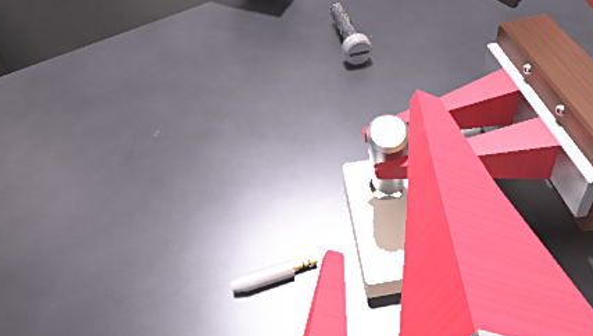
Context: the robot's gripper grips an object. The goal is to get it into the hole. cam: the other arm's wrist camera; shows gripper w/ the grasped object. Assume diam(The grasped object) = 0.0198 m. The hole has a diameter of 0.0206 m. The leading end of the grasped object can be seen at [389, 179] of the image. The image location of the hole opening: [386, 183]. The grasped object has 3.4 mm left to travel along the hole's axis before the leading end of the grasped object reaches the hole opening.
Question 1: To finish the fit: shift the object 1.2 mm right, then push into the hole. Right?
No. That move goes the wrong way. Swing the object's top 2.6 deg right and 15.3 deg to the far side, pivoting on its tip. Shift the object 1.2 mm left. Then slide it straight in.
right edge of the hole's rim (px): [404, 185]
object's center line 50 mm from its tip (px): [388, 142]
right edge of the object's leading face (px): [402, 180]
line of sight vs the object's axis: 20.6 deg
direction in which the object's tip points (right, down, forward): [0.04, 0.36, 0.93]
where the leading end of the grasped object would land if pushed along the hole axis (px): [389, 182]
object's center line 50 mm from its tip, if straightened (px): [395, 120]
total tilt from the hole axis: 15.6 deg
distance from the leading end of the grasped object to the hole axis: 1.3 mm
